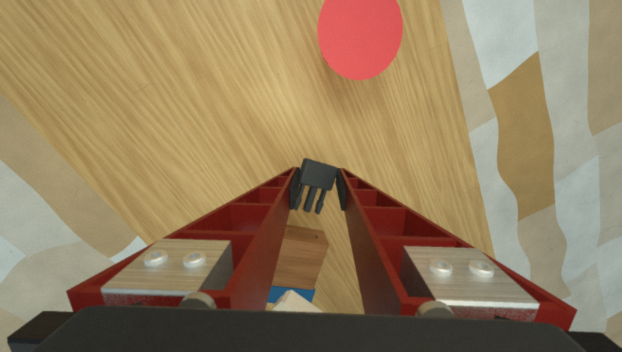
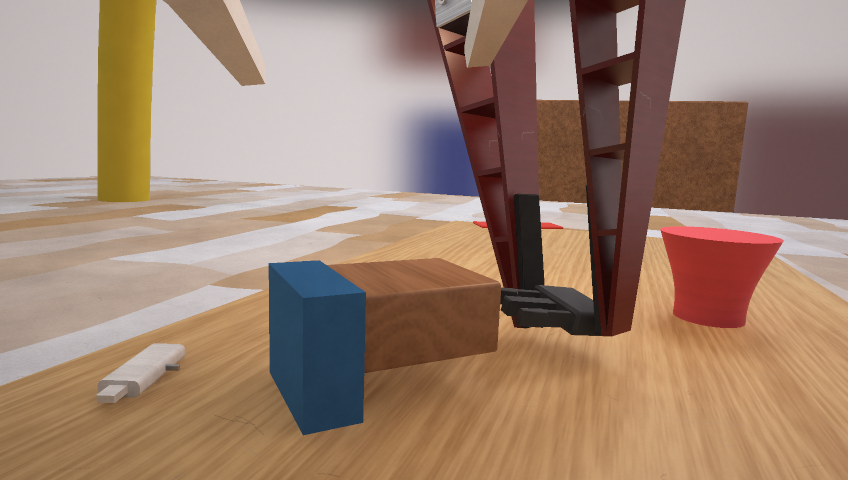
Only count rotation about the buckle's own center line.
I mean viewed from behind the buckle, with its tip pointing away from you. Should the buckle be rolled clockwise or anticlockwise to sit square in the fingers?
clockwise

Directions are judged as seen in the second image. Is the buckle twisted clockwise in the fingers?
yes

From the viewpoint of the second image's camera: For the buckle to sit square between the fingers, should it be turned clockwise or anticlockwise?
anticlockwise
